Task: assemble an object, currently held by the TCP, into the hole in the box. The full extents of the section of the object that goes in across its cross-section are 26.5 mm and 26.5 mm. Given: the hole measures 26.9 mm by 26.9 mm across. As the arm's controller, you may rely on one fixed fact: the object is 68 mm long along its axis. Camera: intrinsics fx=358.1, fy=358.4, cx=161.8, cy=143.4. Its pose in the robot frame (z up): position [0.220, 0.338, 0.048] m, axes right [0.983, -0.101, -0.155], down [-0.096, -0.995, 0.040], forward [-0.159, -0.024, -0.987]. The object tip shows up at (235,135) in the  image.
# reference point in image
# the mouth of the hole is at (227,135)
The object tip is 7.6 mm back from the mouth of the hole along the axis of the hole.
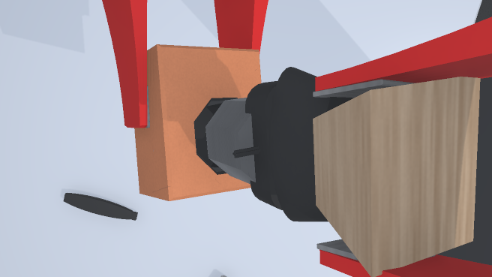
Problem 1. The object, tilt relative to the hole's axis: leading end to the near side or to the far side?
far side

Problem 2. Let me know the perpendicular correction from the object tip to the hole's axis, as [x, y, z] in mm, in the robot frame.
[1.8, 0.1, -1.3]

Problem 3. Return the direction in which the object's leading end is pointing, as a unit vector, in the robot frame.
[-0.46, 0.14, -0.88]

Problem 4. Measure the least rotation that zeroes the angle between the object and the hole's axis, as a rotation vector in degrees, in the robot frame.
[-6, 7, 5]

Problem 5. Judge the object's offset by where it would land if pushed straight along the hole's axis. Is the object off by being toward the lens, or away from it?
Toward the lens, 2 mm.

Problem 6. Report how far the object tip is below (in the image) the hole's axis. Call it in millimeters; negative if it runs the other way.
0

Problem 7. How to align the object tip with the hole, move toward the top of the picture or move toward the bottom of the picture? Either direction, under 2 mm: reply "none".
none

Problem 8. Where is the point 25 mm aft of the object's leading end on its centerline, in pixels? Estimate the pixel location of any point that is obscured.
(279,144)

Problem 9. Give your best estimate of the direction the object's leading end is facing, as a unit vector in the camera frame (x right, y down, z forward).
[-0.33, -0.13, 0.93]

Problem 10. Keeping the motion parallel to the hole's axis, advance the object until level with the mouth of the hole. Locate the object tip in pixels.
(222,136)

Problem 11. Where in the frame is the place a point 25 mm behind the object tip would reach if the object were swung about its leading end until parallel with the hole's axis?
(287,131)

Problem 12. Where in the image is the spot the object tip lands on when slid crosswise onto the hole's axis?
(239,134)
